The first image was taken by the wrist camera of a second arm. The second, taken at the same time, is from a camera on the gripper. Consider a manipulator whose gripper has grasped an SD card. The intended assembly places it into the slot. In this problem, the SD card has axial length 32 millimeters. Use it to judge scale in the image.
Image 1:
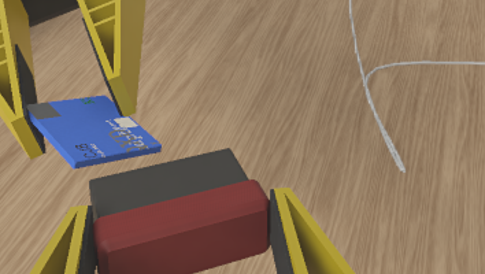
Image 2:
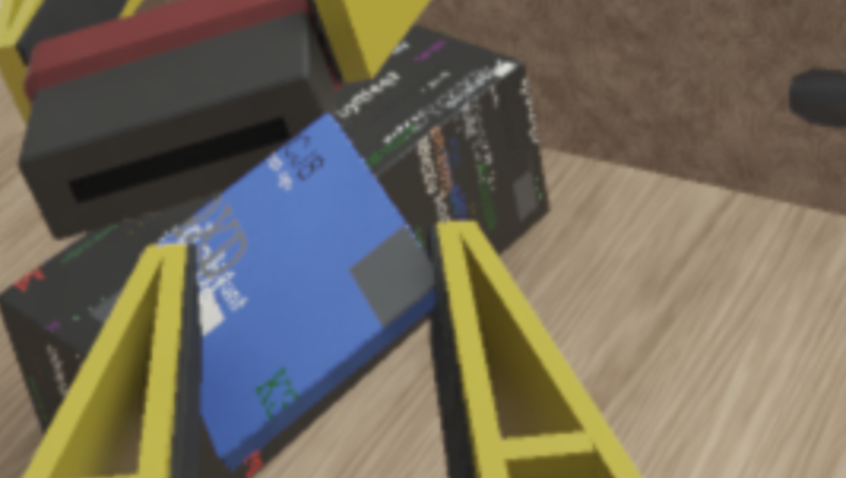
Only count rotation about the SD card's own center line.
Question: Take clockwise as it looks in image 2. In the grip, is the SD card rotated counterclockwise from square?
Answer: Yes
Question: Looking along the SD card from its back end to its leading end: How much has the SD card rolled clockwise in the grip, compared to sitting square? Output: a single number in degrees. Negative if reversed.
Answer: -30
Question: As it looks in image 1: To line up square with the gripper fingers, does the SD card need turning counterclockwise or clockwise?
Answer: Counterclockwise
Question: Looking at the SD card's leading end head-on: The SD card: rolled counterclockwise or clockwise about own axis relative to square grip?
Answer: Clockwise
